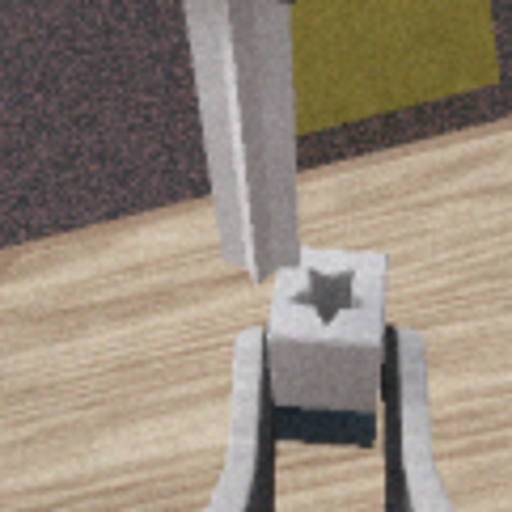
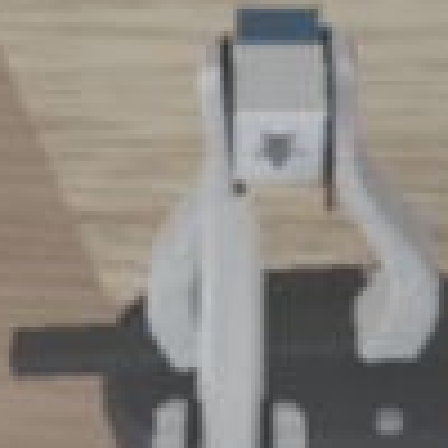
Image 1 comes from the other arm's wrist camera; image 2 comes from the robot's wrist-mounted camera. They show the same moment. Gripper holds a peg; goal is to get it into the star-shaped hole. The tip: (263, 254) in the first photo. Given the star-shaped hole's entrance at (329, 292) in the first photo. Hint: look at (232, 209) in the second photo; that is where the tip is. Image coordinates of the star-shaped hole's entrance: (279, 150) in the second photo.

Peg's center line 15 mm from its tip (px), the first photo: (252, 139)
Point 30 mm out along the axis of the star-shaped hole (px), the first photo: (329, 61)
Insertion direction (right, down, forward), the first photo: [0.00, 0.57, 0.82]
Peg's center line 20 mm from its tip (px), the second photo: (230, 332)
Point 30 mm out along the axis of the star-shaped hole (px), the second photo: (283, 330)
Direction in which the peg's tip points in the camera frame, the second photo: [0.01, -0.84, 0.54]
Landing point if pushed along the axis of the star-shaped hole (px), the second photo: (232, 163)
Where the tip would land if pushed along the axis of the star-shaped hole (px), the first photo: (268, 307)
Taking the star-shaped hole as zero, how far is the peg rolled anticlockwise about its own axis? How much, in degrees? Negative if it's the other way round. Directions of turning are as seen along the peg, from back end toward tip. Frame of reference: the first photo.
-1
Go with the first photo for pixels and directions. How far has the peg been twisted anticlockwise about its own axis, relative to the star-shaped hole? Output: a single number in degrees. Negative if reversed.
-1
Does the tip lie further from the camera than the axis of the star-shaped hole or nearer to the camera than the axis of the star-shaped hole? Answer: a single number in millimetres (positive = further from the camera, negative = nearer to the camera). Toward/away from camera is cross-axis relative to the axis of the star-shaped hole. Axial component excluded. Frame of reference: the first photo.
-1.5
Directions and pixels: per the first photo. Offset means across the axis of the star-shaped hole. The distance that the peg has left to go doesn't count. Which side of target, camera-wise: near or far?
Near.
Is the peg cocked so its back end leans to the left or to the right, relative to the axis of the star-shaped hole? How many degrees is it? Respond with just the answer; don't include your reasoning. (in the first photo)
0 degrees
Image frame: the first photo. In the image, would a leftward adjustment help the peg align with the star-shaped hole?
No
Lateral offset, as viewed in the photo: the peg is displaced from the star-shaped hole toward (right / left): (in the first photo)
Left
